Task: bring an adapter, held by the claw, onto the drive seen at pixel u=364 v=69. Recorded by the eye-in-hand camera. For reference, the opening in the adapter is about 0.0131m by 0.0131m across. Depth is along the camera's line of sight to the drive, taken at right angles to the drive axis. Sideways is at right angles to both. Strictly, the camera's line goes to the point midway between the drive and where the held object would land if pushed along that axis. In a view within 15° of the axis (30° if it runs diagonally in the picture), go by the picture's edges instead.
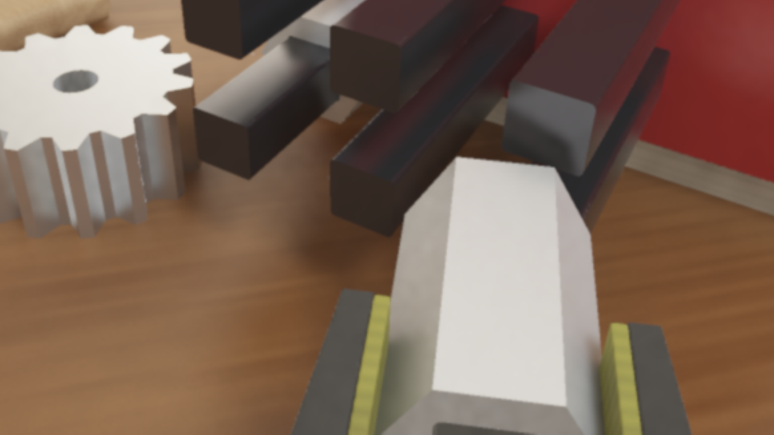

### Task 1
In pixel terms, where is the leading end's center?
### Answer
(496, 222)
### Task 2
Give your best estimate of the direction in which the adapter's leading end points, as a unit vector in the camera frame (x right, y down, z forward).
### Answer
[0.12, -0.55, 0.83]
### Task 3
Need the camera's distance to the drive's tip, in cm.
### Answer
13.2 cm
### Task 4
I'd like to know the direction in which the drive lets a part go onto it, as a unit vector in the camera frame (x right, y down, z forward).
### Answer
[0.47, -0.45, 0.76]
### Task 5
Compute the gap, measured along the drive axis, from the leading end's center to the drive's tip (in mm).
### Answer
5.6 mm
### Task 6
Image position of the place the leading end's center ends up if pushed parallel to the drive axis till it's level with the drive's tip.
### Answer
(510, 201)
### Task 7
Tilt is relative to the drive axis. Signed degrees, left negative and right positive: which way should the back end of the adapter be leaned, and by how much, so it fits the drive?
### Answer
-19°
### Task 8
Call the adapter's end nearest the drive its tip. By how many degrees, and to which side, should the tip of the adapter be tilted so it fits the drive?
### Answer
19° to the right
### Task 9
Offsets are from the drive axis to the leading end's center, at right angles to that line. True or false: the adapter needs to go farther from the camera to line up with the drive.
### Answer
False
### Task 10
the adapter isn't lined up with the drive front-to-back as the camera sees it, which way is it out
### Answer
back, away from the camera
